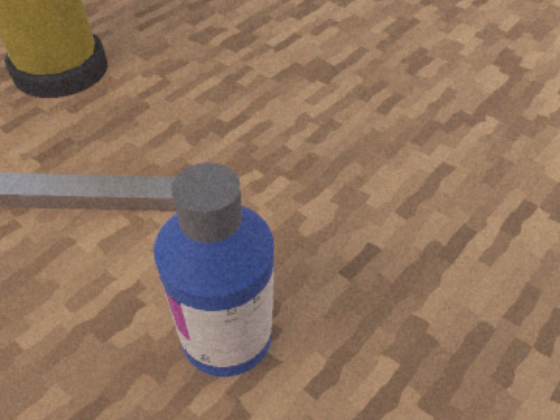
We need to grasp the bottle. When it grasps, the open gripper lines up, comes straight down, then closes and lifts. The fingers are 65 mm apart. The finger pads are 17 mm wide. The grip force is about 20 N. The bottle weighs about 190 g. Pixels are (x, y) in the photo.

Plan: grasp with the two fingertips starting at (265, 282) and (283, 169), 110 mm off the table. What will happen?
The fingers miss it, and close on air.
